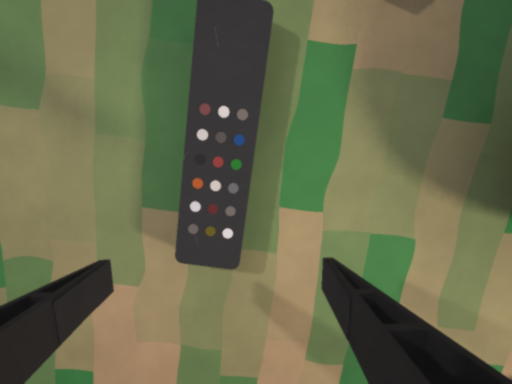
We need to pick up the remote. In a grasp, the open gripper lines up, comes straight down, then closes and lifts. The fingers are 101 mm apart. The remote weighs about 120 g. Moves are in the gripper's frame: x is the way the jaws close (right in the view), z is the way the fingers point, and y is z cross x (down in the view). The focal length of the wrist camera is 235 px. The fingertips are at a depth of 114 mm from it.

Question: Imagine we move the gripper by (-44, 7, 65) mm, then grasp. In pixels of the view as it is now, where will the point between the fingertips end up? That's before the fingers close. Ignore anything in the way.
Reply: (172, 239)

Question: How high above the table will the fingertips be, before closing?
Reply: 5 mm

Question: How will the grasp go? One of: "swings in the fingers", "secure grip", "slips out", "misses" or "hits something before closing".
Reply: hits something before closing

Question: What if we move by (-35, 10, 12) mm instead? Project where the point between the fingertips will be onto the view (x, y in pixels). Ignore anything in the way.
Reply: (156, 282)

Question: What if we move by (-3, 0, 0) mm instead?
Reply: (211, 274)

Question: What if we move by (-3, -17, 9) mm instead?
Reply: (213, 235)

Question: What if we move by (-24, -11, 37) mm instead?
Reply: (186, 228)

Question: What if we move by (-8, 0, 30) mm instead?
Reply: (211, 249)

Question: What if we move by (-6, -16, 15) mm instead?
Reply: (209, 231)

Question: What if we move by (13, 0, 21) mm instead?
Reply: (246, 255)
